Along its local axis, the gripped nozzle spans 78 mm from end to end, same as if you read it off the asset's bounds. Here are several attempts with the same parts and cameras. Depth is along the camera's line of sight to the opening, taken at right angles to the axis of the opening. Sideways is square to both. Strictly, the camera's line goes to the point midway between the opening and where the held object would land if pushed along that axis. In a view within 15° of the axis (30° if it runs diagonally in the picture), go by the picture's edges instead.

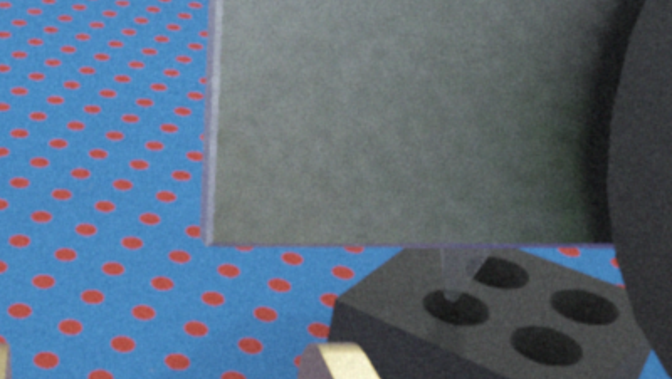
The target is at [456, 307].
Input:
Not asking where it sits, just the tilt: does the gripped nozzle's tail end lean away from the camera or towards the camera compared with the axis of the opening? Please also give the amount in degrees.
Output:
0°
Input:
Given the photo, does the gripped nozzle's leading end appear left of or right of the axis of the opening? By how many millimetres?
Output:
Left, 1.5 mm
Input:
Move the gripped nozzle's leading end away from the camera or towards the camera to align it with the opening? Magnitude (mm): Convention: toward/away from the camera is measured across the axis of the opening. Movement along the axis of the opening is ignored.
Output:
Towards, 3.0 mm
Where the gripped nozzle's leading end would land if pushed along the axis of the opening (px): [450, 298]

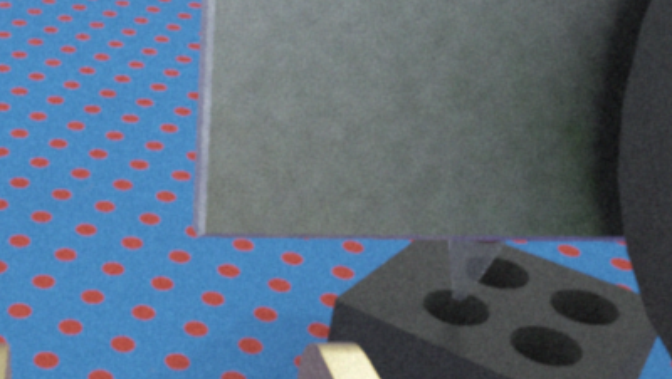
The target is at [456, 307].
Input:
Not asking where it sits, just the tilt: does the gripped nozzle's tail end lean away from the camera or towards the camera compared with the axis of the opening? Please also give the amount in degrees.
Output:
0°
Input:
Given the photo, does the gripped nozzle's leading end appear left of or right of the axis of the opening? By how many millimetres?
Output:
0.0 mm
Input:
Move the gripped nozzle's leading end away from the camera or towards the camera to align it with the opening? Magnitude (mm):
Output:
0.0 mm
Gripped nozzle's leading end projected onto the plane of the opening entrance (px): [456, 307]

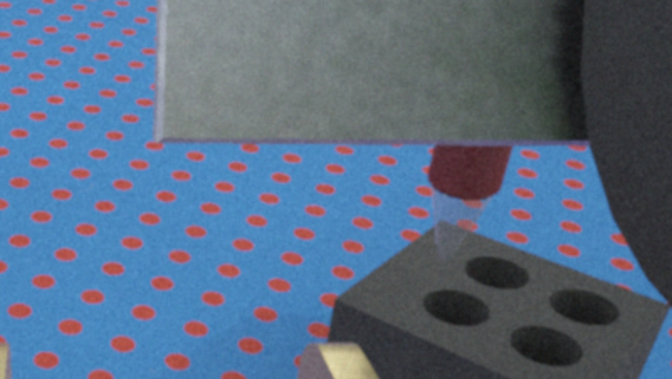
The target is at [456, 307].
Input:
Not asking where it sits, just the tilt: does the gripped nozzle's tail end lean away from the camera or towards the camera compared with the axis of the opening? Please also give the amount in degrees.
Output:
0°
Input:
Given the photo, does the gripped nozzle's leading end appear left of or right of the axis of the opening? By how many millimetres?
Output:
Left, 4.7 mm
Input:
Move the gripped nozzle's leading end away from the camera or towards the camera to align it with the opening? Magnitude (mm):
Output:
Towards, 1.3 mm
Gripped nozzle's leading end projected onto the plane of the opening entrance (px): [432, 298]

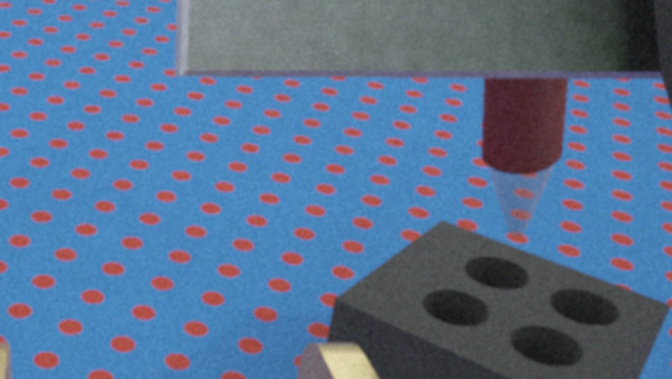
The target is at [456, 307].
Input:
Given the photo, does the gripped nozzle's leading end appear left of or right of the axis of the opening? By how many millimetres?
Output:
Right, 6.8 mm
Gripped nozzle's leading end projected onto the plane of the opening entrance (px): [493, 309]

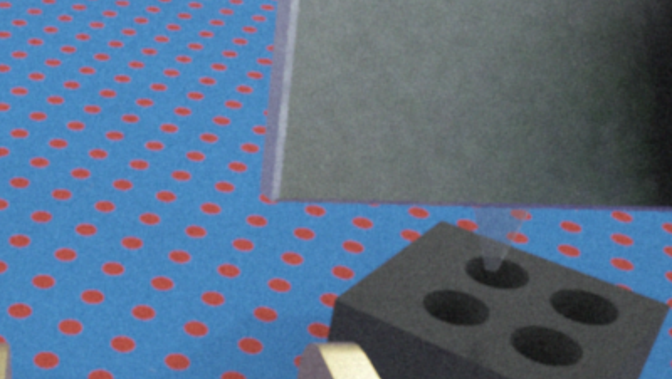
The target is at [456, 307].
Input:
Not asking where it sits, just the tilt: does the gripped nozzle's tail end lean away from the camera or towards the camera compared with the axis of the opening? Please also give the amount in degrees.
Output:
Away, 3°
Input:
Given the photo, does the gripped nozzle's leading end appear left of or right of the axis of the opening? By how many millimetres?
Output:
Right, 4.3 mm
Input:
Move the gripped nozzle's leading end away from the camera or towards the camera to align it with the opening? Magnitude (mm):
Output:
Towards, 4.5 mm
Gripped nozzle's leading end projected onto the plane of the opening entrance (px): [481, 301]

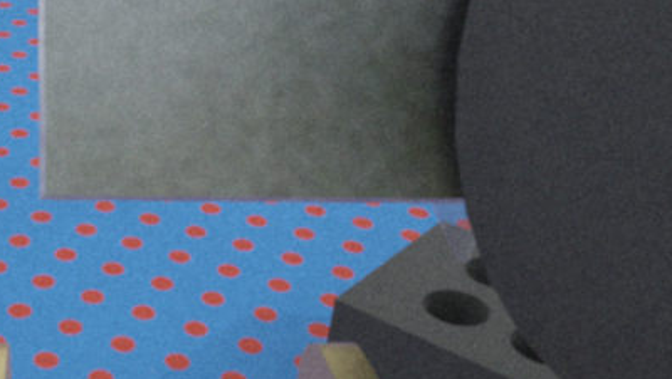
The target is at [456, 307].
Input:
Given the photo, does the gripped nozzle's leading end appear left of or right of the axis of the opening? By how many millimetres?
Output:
Left, 1.2 mm
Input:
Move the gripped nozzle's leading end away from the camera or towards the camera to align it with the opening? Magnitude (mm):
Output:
Away, 1.3 mm
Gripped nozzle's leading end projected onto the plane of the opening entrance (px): [449, 309]

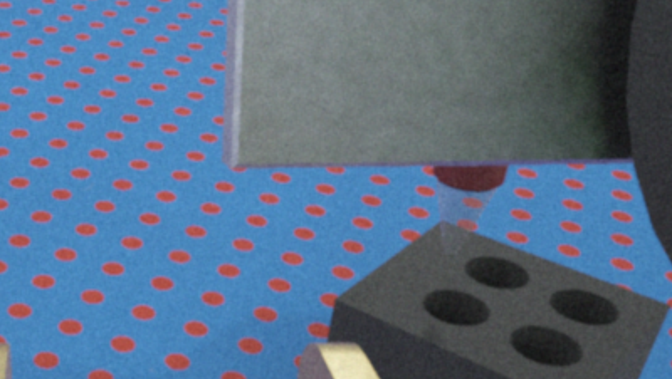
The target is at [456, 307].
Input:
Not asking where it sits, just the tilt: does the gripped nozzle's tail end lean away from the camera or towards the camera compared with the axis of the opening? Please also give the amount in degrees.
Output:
Away, 3°
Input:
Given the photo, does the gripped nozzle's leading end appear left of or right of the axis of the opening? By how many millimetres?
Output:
Left, 4.0 mm
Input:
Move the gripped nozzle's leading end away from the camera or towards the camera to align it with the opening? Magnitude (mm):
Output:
Towards, 7.2 mm
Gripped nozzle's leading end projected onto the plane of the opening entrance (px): [440, 285]

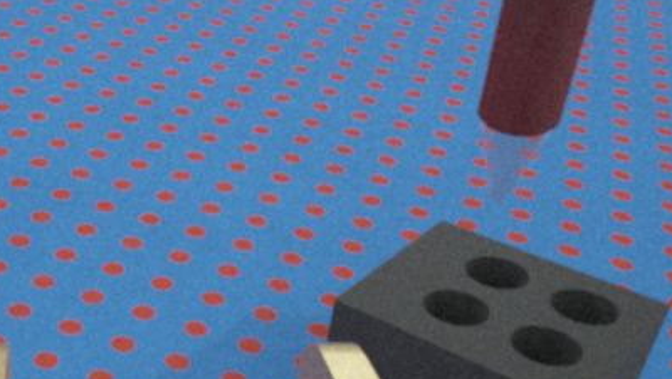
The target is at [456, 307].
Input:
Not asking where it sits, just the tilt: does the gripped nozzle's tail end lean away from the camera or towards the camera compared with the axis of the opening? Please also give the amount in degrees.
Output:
Towards, 5°
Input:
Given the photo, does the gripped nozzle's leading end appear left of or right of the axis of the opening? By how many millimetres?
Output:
Right, 1.7 mm
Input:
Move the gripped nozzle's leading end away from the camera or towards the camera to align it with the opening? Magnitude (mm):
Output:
Away, 4.4 mm
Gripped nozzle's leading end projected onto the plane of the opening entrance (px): [461, 321]
